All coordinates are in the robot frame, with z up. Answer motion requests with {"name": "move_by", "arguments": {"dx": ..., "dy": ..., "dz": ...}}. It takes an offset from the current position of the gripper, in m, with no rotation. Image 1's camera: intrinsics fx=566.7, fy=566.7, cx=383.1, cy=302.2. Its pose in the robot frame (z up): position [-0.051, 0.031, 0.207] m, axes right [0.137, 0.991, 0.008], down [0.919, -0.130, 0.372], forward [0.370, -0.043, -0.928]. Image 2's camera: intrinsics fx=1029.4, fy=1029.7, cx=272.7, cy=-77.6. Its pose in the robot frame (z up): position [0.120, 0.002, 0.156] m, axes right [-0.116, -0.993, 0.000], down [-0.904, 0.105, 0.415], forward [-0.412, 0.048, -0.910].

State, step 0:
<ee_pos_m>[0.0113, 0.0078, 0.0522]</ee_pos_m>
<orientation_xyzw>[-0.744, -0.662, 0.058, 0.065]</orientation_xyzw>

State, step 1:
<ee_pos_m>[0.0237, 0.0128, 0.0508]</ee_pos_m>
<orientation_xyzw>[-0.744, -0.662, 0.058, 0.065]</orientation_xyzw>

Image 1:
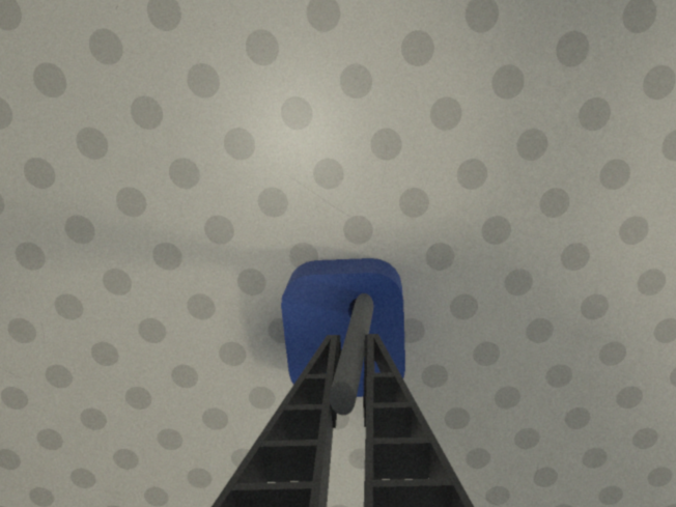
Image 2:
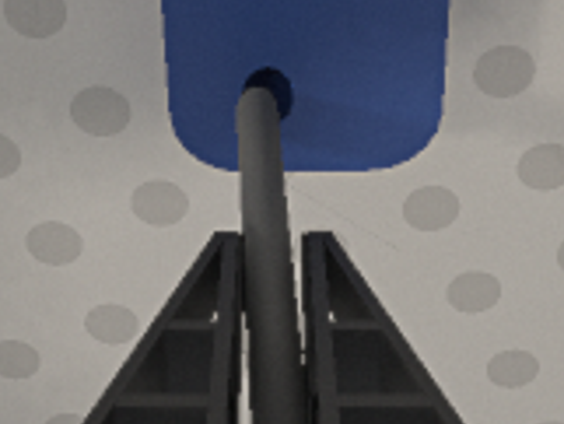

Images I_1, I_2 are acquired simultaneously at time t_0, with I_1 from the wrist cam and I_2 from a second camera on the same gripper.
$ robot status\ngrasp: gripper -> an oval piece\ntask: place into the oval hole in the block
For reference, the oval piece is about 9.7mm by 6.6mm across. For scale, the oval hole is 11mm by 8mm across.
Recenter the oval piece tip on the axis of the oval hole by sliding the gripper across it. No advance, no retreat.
{"name": "move_by", "arguments": {"dx": 0.0024, "dy": -0.0021, "dz": 0.0000}}
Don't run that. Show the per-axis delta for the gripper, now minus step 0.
[0.0124, 0.0050, -0.0014]
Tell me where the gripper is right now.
[0.0237, 0.0128, 0.0508]
